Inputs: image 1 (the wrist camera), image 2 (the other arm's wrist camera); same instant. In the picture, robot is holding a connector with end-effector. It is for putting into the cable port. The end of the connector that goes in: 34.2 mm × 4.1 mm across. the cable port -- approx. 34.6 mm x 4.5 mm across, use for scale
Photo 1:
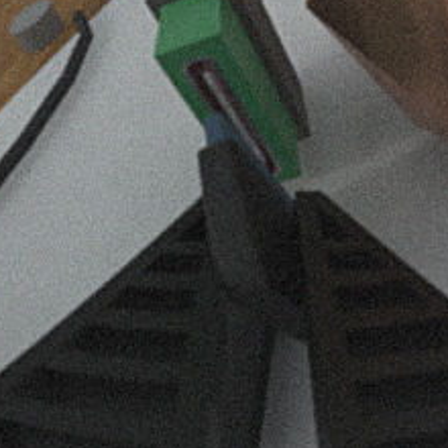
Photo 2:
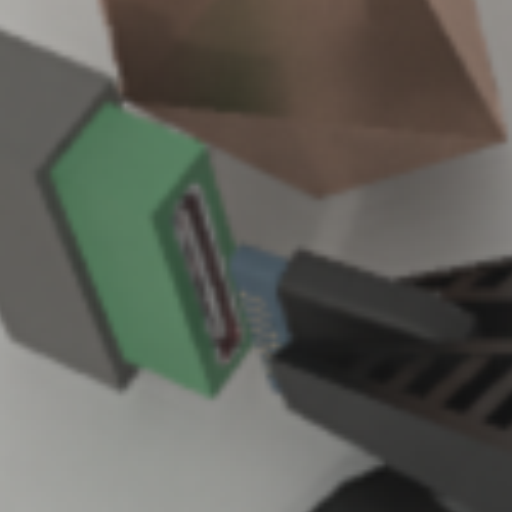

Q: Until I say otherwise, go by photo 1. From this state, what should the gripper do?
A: Tilt the connector's tail end 7° left, pivoting on its leading end. Turn it 3° clockwise, as seen from its tail end. Shift the connector 2.7 mm left and 5.8 mm closer to the camera. Then slide it straight in.
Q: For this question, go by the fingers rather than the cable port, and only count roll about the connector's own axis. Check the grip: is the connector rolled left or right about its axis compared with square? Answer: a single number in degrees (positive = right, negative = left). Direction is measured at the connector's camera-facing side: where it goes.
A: -24
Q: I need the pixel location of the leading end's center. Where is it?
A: (254, 167)
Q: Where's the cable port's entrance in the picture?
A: (237, 125)
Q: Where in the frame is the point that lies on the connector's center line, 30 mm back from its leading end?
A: (289, 312)
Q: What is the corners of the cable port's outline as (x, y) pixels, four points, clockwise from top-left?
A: (184, 65), (208, 57), (279, 171), (259, 177)
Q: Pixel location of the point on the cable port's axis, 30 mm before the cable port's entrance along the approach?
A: (245, 270)
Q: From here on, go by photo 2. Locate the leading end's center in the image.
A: (257, 320)
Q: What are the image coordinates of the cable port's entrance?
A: (209, 279)
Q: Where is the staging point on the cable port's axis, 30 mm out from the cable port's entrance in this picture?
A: (408, 368)
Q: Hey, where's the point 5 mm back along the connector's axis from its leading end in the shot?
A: (291, 332)
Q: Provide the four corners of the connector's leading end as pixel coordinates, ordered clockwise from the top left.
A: (241, 239), (283, 370), (271, 394), (227, 265)
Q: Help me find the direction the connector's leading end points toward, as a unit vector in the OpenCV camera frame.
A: [-0.93, -0.31, 0.19]
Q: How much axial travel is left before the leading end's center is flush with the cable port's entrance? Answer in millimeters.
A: 5.7 mm
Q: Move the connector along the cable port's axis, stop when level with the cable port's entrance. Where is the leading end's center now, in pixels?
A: (220, 304)
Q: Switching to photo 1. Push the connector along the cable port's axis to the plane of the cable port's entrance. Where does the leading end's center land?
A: (252, 144)
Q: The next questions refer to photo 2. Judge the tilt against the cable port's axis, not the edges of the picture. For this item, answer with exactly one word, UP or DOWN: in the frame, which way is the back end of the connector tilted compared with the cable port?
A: UP
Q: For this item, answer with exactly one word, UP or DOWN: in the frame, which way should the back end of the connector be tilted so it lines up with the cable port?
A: DOWN
